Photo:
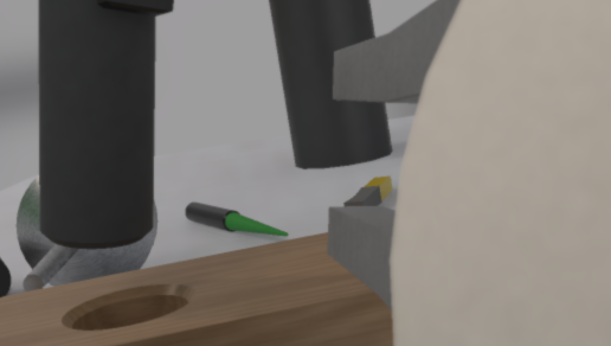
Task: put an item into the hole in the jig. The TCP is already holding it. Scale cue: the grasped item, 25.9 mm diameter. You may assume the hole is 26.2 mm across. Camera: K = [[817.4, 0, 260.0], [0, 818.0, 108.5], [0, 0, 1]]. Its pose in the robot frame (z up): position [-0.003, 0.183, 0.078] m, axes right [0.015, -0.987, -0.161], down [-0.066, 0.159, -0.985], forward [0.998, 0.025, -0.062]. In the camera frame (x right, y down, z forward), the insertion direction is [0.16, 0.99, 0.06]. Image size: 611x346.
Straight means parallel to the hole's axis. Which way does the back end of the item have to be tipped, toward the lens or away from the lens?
Away from the lens
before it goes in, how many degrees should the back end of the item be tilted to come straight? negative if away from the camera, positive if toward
-6°
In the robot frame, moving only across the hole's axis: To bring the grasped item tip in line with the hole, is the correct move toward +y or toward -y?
-y
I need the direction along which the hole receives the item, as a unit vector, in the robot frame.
[0.00, 0.00, -1.00]
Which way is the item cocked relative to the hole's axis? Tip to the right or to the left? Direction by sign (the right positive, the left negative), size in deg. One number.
-10
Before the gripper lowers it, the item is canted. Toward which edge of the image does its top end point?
Right
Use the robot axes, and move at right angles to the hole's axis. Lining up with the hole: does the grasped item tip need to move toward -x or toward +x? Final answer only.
-x
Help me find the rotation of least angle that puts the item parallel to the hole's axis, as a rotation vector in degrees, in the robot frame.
[-11, 4, 0]
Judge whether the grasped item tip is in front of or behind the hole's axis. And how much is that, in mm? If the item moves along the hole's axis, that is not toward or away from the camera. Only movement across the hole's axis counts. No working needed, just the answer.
8.7 mm behind
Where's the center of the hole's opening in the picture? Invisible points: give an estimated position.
(129, 305)
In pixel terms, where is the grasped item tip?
(97, 235)
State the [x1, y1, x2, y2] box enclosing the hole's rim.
[70, 286, 187, 326]
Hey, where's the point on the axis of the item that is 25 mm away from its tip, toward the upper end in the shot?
(97, 128)
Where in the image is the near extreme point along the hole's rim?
(133, 321)
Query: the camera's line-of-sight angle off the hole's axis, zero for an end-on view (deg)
75
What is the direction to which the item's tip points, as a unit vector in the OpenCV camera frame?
[-0.03, 0.99, 0.13]
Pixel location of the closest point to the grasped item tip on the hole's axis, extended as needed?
(117, 238)
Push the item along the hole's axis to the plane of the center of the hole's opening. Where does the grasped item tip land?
(108, 300)
